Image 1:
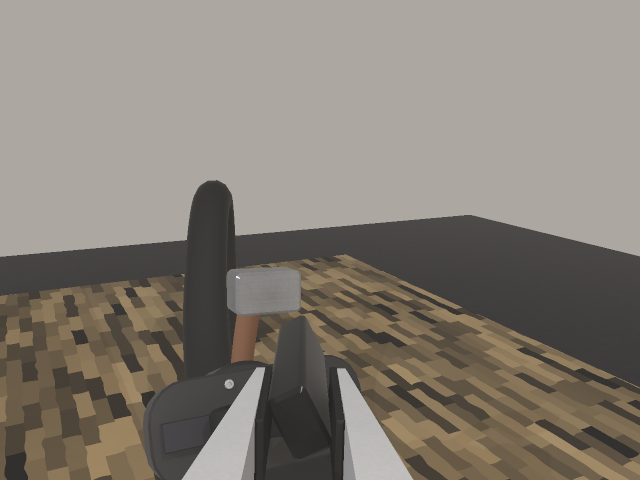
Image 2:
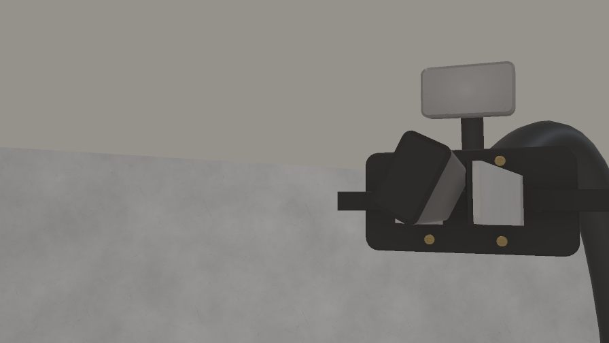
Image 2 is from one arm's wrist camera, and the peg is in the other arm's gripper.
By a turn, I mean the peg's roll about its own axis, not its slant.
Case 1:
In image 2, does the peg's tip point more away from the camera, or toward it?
toward
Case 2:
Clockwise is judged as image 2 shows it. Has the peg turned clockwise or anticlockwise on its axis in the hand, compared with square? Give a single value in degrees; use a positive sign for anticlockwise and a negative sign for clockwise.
-27
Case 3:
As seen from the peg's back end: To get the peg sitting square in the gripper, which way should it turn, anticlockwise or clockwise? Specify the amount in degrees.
clockwise, 27 degrees
